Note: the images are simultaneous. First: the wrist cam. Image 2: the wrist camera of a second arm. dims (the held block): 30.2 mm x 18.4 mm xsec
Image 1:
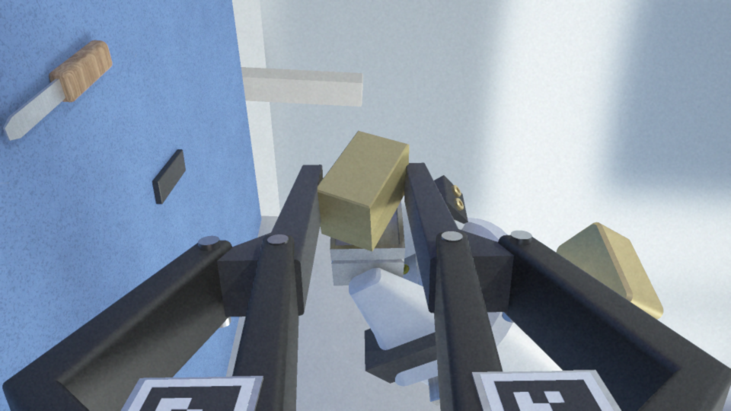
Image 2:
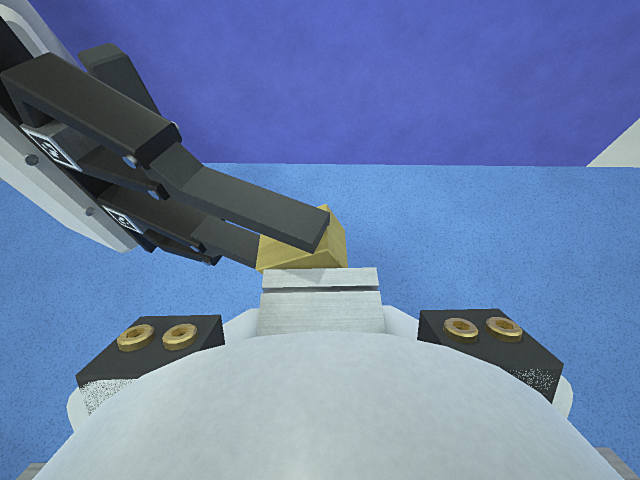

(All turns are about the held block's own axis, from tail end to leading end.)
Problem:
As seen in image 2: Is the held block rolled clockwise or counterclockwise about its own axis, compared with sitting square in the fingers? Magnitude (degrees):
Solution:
counterclockwise, 26 degrees

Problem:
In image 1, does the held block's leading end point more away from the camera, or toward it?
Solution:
away
